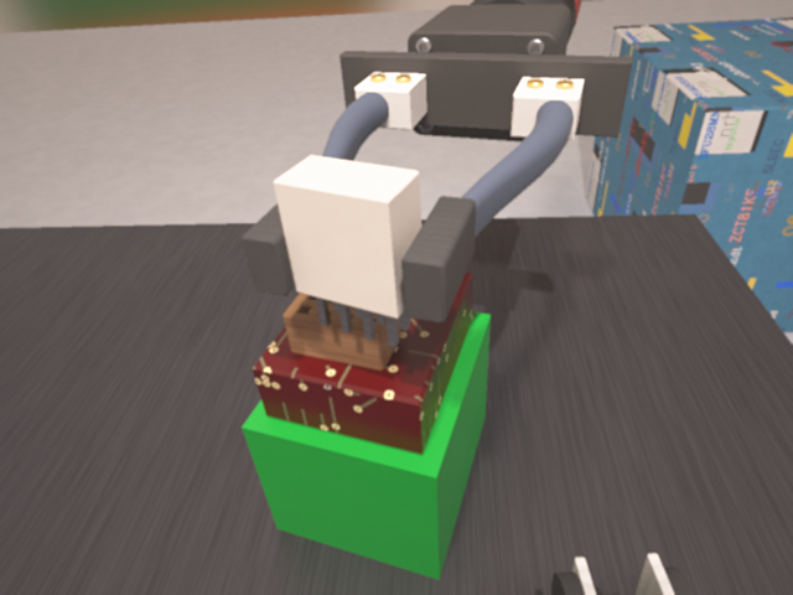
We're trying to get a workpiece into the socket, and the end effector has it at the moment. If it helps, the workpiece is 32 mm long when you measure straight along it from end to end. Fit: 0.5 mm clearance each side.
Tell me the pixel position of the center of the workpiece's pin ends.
(365, 325)
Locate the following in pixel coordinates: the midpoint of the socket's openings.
(341, 307)
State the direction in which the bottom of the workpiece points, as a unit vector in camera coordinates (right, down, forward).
[0.06, 0.80, 0.60]
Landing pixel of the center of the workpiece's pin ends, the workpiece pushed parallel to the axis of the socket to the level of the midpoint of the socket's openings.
(366, 337)
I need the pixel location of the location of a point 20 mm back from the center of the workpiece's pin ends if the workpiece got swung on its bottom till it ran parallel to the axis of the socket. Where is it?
(354, 239)
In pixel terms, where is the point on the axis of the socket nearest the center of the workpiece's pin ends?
(339, 296)
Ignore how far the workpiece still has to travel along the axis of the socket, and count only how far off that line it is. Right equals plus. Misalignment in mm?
4.4 mm
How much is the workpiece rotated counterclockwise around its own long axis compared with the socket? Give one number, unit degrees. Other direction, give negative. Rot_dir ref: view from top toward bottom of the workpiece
-7
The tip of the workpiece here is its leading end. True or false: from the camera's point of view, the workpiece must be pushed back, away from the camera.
True
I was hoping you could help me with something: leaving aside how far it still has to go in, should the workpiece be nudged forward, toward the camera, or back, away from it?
back
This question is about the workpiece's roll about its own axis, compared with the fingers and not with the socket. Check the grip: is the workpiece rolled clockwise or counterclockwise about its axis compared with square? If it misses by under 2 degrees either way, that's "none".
clockwise
